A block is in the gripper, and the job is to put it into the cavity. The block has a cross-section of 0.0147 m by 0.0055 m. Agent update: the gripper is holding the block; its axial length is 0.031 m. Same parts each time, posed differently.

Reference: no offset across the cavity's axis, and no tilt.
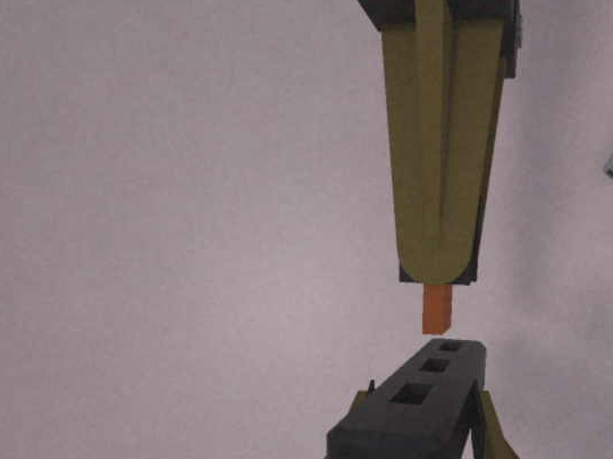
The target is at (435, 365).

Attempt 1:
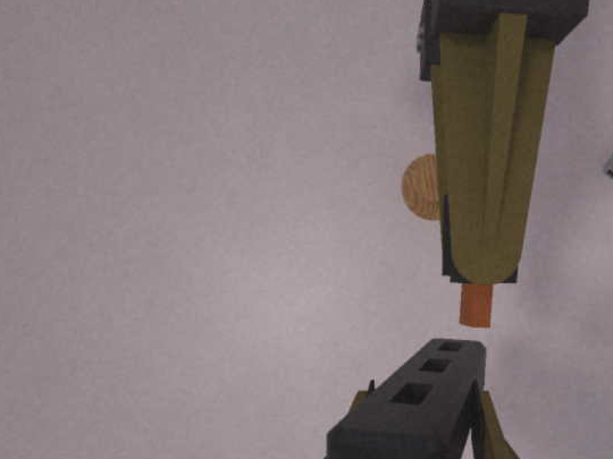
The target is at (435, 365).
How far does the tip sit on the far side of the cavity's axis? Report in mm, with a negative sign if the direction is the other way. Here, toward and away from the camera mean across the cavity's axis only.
7.7
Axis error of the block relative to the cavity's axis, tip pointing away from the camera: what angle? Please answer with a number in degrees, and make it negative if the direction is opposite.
-6
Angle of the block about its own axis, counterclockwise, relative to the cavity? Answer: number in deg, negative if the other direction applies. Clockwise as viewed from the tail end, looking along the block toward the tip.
21
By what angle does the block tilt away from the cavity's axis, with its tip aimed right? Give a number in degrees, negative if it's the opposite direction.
-1

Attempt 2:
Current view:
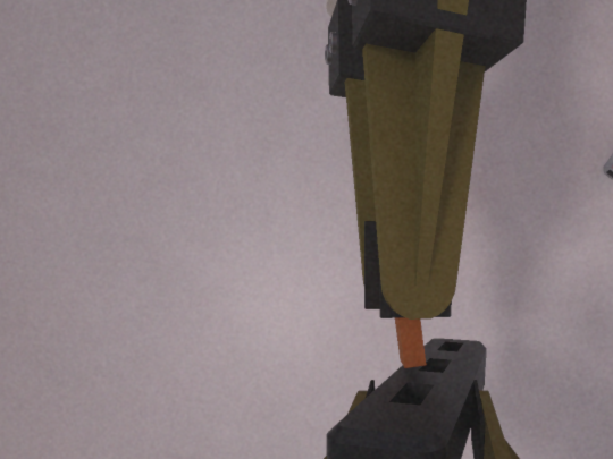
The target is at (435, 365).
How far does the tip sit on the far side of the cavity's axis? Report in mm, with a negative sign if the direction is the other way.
-6.4
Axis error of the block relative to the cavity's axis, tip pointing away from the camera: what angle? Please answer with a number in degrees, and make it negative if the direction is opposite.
-5
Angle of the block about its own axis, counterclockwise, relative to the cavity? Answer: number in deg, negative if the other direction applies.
20
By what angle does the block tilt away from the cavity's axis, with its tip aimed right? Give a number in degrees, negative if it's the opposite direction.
9

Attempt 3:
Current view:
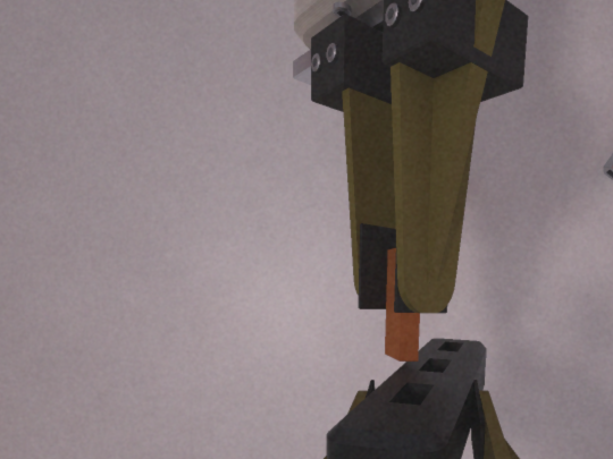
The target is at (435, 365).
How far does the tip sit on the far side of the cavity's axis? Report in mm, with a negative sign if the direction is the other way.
2.7
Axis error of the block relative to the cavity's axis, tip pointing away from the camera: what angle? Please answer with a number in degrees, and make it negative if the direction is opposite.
-5
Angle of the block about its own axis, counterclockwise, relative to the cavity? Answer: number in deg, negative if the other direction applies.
32
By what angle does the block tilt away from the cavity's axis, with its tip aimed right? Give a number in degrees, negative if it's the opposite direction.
-1

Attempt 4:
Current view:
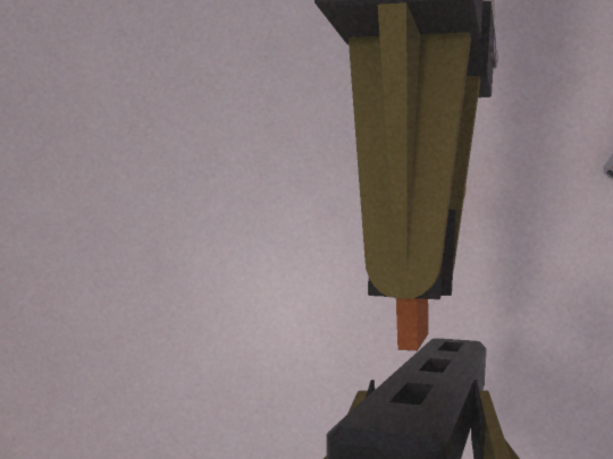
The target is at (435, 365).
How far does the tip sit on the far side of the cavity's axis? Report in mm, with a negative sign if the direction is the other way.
1.3
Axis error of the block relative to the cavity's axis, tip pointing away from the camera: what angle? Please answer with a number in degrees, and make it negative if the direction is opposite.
8
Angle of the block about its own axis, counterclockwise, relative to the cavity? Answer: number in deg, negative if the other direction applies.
0
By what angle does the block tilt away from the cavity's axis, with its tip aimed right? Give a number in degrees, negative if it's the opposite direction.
2

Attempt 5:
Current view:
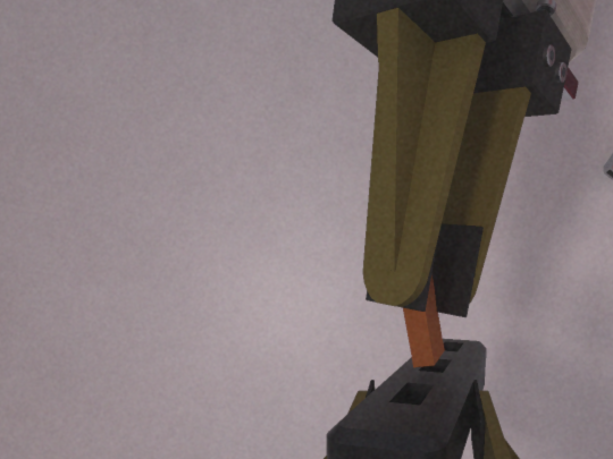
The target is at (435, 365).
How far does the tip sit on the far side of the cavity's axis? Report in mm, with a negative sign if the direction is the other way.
-6.8
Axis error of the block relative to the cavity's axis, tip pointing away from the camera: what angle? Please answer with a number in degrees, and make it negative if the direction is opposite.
1
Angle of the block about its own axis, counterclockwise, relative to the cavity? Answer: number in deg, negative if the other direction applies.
-1
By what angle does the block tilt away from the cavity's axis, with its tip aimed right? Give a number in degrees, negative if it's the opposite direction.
11

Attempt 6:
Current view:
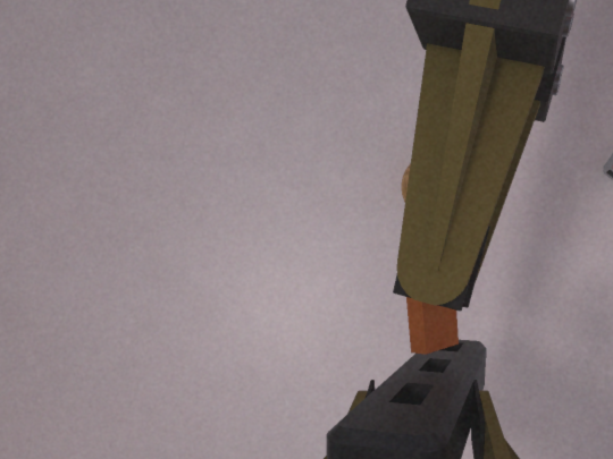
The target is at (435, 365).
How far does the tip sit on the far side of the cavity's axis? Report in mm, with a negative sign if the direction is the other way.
0.4
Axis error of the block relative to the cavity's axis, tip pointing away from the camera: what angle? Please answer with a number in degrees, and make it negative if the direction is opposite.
0
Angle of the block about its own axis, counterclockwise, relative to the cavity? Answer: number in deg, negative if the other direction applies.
-28
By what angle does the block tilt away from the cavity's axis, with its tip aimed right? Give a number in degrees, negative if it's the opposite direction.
6

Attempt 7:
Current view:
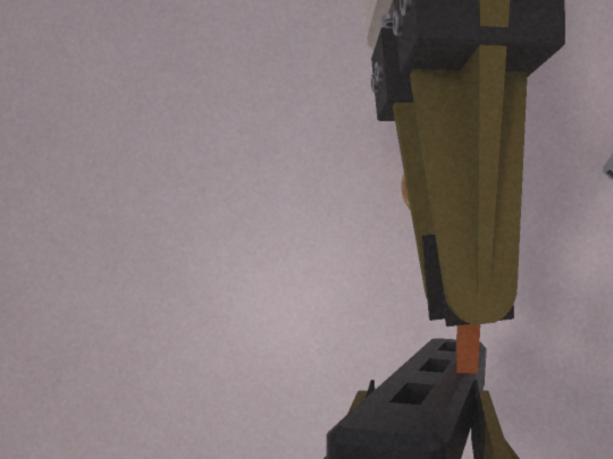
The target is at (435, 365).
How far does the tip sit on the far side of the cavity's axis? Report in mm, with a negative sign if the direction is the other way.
-1.2
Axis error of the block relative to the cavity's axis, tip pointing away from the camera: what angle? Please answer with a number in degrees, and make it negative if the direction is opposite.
0
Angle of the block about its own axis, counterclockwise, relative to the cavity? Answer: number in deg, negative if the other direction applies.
10
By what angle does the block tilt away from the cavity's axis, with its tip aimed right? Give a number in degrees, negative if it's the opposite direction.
0
